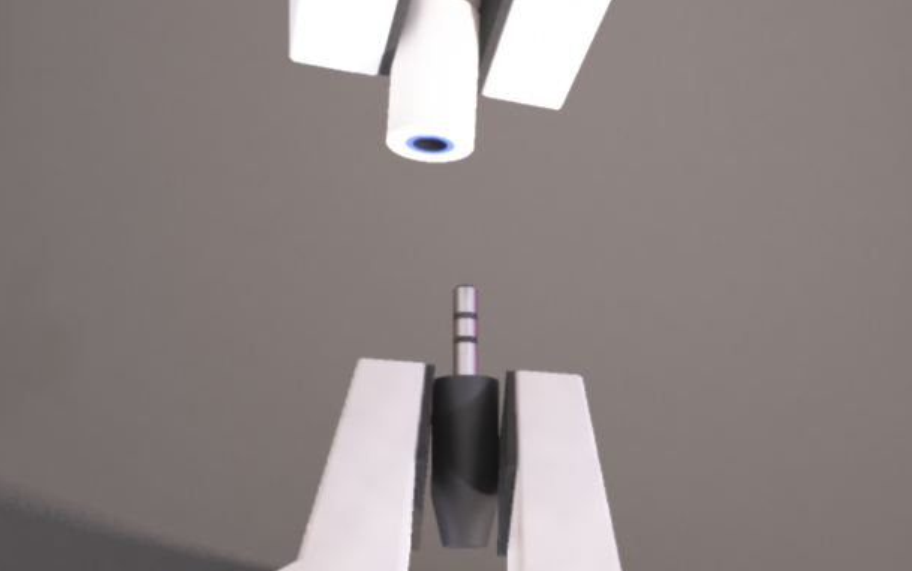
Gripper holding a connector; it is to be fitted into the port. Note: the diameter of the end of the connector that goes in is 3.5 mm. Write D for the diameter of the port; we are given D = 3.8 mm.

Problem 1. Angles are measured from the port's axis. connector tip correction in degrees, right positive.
3

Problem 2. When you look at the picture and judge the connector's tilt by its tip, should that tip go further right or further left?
The tip should go further right.

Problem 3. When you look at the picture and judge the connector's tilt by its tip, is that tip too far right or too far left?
The tip is too far left.

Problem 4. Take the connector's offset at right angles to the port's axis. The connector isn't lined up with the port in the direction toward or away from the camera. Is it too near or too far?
Too far

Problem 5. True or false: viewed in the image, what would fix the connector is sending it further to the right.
False

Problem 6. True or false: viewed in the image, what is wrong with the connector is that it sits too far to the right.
True
